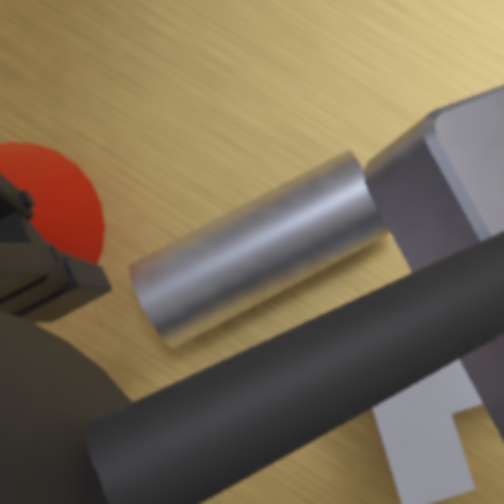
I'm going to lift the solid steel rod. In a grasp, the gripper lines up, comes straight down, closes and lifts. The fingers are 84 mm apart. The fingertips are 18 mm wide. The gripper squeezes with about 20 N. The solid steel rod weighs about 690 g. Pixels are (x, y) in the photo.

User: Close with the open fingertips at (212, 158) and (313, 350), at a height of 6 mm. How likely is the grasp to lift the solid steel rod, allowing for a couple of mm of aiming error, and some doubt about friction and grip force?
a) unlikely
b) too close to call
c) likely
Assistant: c
